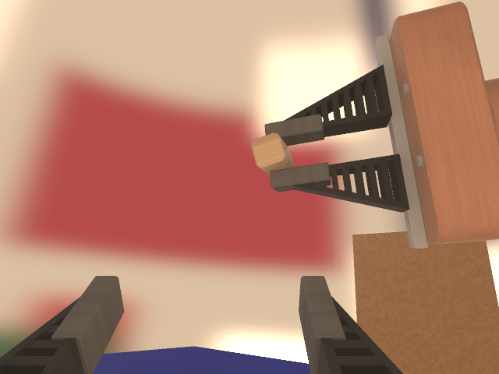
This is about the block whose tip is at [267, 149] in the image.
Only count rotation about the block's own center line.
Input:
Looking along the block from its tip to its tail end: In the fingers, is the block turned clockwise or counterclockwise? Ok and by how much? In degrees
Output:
10° counterclockwise
